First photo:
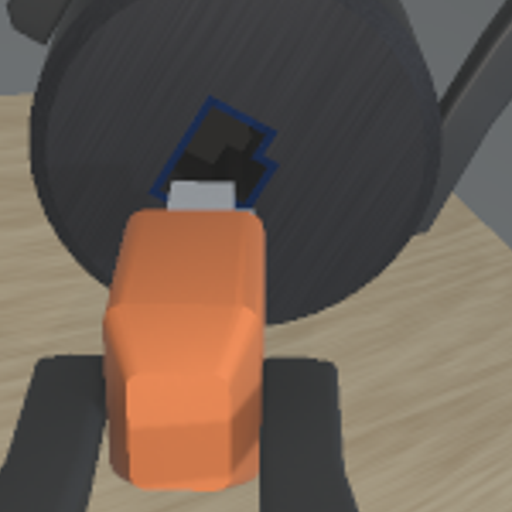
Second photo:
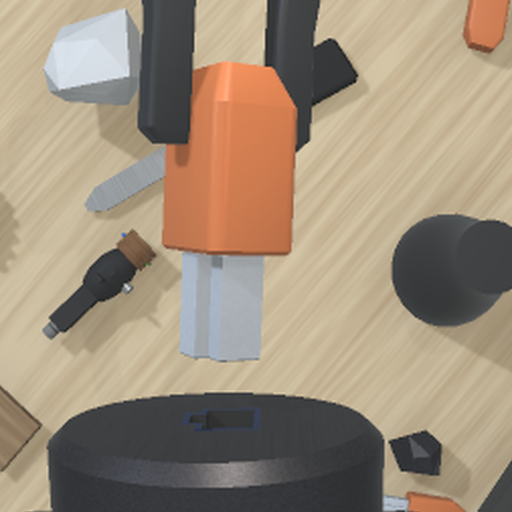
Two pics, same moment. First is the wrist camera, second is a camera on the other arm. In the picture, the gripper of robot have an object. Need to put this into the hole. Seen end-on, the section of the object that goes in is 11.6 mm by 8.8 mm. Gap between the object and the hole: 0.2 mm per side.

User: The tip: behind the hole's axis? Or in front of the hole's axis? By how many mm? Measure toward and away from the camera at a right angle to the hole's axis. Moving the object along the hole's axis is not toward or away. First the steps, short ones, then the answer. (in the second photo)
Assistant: The second photo: tip at (220, 354), hole at (229, 418)
The first photo: tip at (203, 230), hole at (212, 162)
Let g be the gap along the axis, d the offset away from the second photo's camera, and s the offset to the right in the second photo
s ≈ -1.1 mm
In the second photo it looks 9.4 mm out along the axis: 0.97 g + 0.22 d = 9.4
In the first photo it looks 7.3 mm out along the axis: 0.4 g + 0.82 d - 0.4 s = 7.3
Solving: g = 8.8 mm, d = 4.1 mm
Answer: Behind, 4.1 mm
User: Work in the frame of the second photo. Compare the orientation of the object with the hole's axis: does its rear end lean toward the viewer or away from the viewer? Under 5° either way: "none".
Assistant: none
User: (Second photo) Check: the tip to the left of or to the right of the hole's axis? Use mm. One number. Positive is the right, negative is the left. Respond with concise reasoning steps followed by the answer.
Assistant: Tip at (220, 354), hole at (229, 418)
Gap along the axis ≈ 8.7 mm
Pushed straight in, it lands at (221, 412)
Its miss has a component of 7.4 px to the left
Scale that way ≈ 6.89 px/mm
Offset = 7.4 / 6.89 = 1.1 mm
Answer: -1.1
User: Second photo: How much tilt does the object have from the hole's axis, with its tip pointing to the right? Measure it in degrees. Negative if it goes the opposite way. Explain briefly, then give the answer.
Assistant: Tip at (220, 354)
30 mm back along its center line: (228, 148)
If it were straight, that would be at (217, 148)
The difference has a component of 11.1 px to the right
At about 6.93 px/mm, that's 11.1 / 6.93 = 1.6 mm
Its rear end leans asin(1.6 / 30) = 3° that way, so its tip points to the left
Answer: -3
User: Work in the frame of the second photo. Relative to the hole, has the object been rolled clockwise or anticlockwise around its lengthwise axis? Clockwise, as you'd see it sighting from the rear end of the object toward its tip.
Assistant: Anticlockwise
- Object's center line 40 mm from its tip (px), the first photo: (179, 424)
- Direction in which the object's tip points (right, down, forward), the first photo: [0.03, -0.22, 0.98]
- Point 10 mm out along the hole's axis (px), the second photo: (228, 349)
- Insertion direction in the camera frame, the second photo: [0.01, 1.00, 0.06]
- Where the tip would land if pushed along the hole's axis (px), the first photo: (204, 196)
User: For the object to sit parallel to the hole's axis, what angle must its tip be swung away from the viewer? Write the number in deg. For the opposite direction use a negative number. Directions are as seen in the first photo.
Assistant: -2
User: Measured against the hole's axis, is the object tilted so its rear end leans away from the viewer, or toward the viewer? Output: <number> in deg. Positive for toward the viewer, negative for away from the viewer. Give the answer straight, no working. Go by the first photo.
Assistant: 2
